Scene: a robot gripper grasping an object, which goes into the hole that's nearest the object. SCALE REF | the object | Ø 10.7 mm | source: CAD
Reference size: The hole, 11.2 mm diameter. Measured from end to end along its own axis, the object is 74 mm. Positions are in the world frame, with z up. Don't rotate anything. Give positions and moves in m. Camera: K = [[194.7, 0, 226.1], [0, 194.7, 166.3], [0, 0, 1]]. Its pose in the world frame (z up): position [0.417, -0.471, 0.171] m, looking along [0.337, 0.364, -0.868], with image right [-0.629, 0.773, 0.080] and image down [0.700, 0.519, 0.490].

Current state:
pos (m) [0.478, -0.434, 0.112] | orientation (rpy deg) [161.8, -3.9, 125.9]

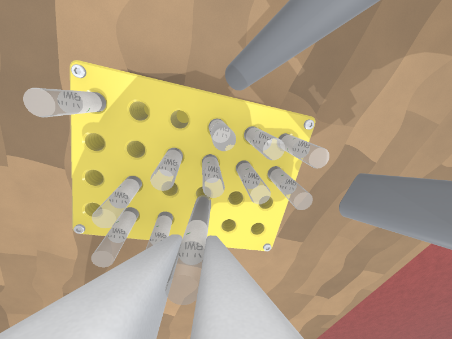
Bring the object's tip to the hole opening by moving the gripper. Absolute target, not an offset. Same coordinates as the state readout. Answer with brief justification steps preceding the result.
Now at [0.478, -0.434, 0.112]
Move by [-0.001, -0.001, -0.008]
x: 0.478 - 0.001 = 0.477
y: -0.434 - 0.001 = -0.435
z: 0.112 - 0.008 = 0.104
=> [0.477, -0.435, 0.104]
